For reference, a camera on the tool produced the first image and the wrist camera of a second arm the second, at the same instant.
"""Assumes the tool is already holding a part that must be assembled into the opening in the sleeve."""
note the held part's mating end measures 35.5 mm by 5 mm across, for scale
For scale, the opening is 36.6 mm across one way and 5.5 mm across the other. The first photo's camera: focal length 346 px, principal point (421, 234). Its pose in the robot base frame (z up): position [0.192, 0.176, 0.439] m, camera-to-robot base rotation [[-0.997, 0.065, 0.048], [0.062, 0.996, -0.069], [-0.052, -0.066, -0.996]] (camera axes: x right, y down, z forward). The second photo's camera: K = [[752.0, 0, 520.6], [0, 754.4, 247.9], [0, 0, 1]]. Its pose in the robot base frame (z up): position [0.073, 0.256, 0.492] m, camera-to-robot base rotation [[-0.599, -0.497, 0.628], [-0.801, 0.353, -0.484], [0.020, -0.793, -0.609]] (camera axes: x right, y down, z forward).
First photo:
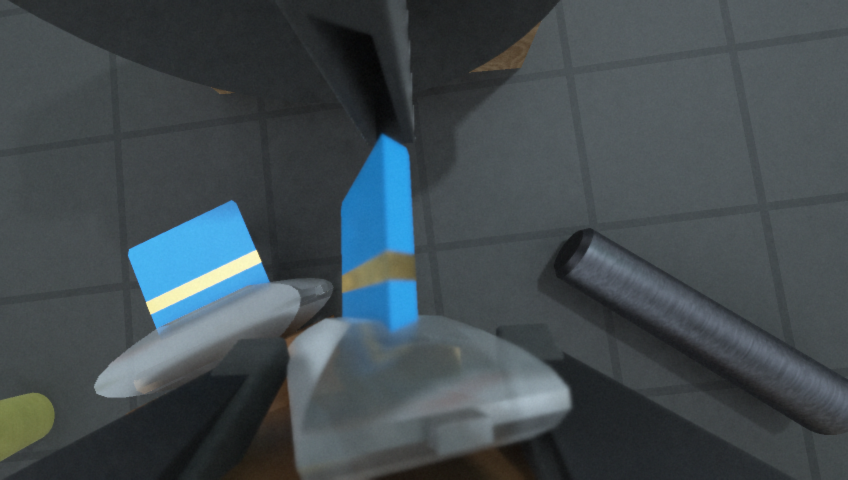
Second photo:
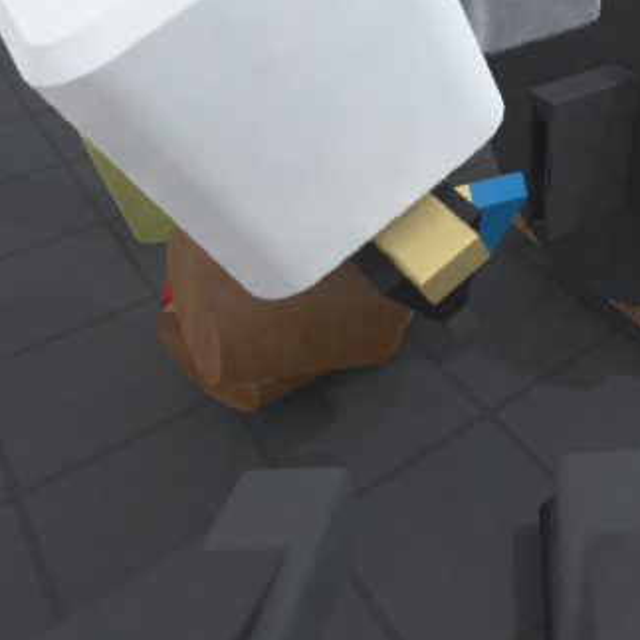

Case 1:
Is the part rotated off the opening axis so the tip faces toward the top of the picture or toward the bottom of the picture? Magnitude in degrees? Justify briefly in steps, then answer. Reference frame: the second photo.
Tip at (503, 219)
50 mm back along its center line: (326, 270)
If it were straight, that would be at (328, 291)
The difference has a component of 20.5 px toward the top of the picture
At about 4.38 px/mm, that's 20.5 / 4.38 = 4.7 mm
Its rear end leans asin(4.7 / 50) = 5° that way, so its tip points toward the bottom of the picture
So: 5 degrees down

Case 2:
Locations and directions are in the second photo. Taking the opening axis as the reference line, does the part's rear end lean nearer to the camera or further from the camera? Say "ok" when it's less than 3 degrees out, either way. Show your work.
If it were straight, the part would be seen about 61° from end-on
It's seen about 57° from end-on
Its rear end leans 61 - 57 = 4° nearer to the camera, so its tip points further from the camera
So: nearer

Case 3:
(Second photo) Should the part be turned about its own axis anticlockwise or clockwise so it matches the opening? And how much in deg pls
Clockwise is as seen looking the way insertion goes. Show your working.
Across its tip, its midline runs from (499, 212) to (507, 226)
Matched to the opening, that would run from (498, 215) to (508, 223)
So it's rolled about 25° clockwise
So: 25 degrees anticlockwise

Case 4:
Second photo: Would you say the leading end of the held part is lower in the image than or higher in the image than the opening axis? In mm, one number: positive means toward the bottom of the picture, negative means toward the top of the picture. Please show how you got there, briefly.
Tip at (503, 219), opening at (537, 170)
Gap along the axis ≈ 8.0 mm
Pushed straight in, it lands at (527, 209)
Its miss has a component of 32.7 px toward the bottom of the picture
Scale that way ≈ 3.84 px/mm
Offset = 32.7 / 3.84 = 8.5 mm
So: 8.5

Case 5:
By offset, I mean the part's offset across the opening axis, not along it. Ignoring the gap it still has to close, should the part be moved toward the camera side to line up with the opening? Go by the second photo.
Yes

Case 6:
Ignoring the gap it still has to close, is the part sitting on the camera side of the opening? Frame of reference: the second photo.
No
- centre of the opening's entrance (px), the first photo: (372, 99)
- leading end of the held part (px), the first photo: (369, 177)
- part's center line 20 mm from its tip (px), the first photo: (373, 286)
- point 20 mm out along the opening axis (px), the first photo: (379, 236)
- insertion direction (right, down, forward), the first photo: [-0.06, -1.00, 0.07]
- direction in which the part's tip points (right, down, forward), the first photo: [-0.06, -0.98, 0.19]
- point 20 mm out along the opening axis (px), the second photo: (472, 195)
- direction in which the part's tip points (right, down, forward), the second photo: [0.79, -0.25, 0.56]
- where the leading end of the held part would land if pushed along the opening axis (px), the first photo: (367, 135)
